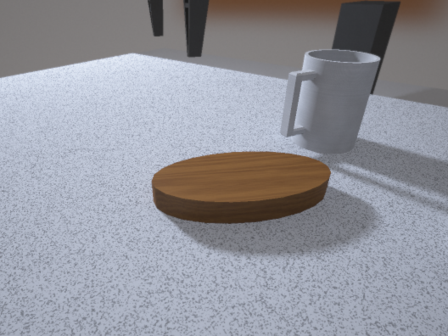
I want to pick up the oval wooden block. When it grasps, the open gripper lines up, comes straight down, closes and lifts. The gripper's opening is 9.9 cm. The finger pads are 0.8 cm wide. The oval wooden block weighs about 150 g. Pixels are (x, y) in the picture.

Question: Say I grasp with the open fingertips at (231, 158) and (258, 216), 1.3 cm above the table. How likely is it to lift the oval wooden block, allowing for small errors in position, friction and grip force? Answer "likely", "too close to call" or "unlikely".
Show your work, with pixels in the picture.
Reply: Way in: clear.
The fingers overlap it by 0.9 cm from their tips.
Width at the pads: 8.5 cm
Once gripped, the pads press on it head-on.
Weight: about 150 g
Center of mass: (242, 183), 0.3 cm horizontally from the middle of where it's gripped
The pads can hold that.
Answer: likely
